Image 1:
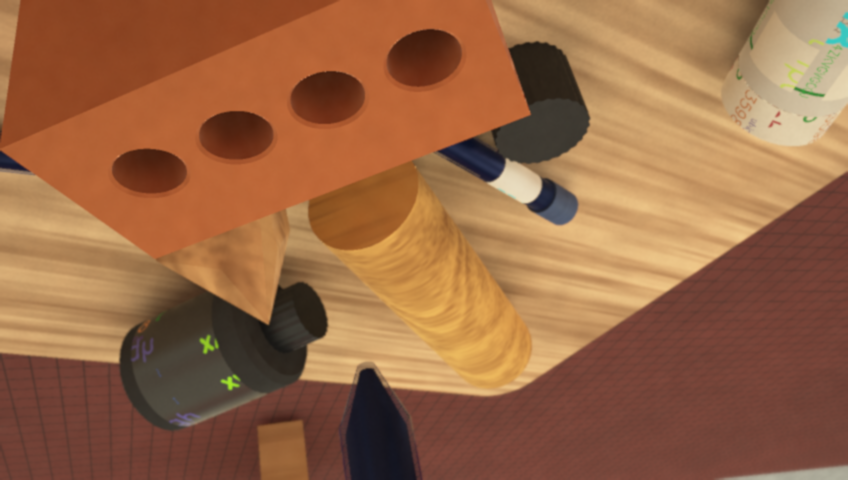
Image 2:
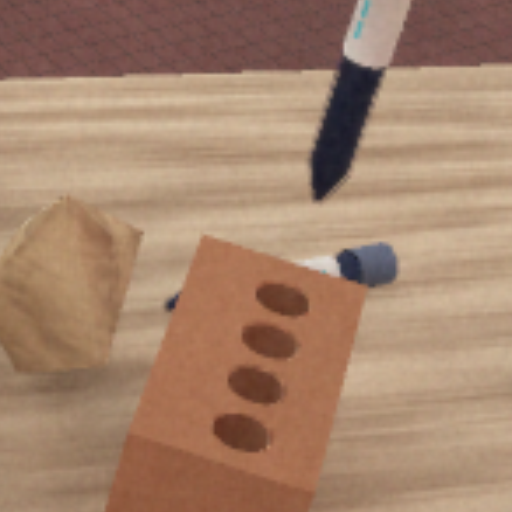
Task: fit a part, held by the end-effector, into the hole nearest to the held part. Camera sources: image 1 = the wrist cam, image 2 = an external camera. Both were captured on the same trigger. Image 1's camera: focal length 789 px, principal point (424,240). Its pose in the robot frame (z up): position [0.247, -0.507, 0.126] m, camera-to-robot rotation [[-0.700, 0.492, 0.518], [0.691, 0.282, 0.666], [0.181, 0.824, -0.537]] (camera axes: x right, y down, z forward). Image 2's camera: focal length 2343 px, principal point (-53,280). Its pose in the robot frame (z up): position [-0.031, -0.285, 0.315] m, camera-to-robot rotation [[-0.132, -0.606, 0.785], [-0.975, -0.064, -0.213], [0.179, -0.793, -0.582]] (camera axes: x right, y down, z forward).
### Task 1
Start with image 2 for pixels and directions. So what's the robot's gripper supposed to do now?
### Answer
It's lined up and straight, so push it straight in.
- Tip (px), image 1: (366,365)
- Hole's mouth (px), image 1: (328,101)
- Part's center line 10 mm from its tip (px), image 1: (378,444)
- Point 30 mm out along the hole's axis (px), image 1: (355,268)
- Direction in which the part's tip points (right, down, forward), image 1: [-0.18, -0.82, 0.54]
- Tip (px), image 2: (317,201)
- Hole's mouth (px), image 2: (256,384)
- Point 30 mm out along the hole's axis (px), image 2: (297,261)
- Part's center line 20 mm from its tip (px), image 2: (347,111)
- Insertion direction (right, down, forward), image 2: [-0.18, 0.79, 0.58]
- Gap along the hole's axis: 43.6 mm
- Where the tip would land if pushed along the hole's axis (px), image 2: (256,382)
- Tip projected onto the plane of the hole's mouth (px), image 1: (325,103)
